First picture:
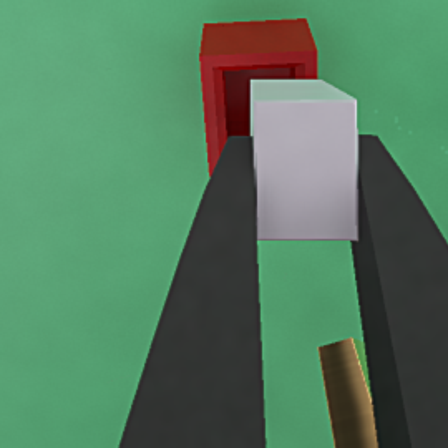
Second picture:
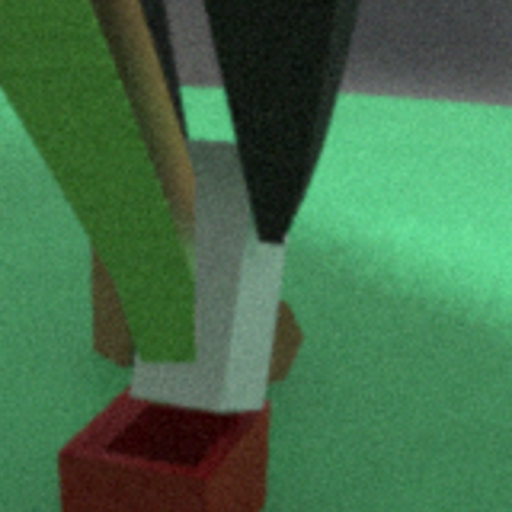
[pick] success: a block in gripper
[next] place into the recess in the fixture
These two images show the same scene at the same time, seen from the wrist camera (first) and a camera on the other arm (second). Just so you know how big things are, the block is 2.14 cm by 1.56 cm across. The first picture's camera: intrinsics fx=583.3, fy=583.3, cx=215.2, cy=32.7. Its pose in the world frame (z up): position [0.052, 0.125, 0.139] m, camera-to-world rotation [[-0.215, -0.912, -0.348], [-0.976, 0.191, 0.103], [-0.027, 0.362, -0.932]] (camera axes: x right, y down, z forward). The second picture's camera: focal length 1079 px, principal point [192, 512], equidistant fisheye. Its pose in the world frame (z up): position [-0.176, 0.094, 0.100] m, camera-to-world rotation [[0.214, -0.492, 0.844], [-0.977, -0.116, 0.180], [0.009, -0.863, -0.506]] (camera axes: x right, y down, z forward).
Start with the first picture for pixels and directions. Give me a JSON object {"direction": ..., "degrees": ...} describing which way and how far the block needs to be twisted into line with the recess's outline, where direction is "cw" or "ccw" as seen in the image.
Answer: {"direction": "ccw", "degrees": 2.2}

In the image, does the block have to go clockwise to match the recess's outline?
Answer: No.

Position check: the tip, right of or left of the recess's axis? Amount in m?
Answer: right, 0.005 m

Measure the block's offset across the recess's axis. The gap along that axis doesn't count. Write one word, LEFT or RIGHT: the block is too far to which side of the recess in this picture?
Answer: RIGHT

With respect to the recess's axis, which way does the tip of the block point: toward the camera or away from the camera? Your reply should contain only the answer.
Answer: away
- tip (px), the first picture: [285, 127]
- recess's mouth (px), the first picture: [260, 116]
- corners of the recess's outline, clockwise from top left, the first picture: [221, 74], [296, 71], [297, 156], [227, 159]
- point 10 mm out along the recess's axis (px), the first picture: [262, 139]
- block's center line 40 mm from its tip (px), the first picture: [304, 167]
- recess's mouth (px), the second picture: [169, 424]
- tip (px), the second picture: [198, 403]
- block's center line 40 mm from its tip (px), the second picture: [232, 166]
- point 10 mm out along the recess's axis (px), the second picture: [169, 370]
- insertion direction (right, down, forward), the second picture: [-0.01, 0.86, 0.51]
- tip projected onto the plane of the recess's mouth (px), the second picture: [198, 430]
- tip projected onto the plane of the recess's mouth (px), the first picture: [283, 116]
